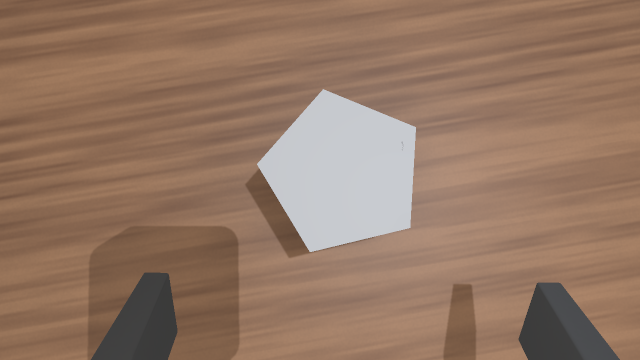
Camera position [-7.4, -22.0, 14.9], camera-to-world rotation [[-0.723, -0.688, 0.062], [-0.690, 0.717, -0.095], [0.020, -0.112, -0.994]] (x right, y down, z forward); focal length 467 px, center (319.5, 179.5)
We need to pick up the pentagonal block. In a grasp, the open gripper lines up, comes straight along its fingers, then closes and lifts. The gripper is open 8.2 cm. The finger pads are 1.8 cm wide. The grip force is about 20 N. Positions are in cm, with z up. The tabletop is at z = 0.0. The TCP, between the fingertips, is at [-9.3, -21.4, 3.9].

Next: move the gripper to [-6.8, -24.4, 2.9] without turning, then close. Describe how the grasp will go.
It's held firmly, and lifts cleanly.

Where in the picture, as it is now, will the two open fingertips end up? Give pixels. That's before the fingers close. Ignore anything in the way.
[198, 143] and [511, 153]

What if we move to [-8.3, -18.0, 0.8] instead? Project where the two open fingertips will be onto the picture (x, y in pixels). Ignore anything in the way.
[96, 349] and [377, 355]

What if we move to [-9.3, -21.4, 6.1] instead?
[138, 322] and [582, 332]

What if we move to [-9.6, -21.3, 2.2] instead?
[194, 304] and [503, 312]

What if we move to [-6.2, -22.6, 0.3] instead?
[163, 188] and [424, 196]

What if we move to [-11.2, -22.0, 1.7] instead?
[259, 323] and [555, 330]

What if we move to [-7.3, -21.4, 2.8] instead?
[128, 240] and [448, 249]
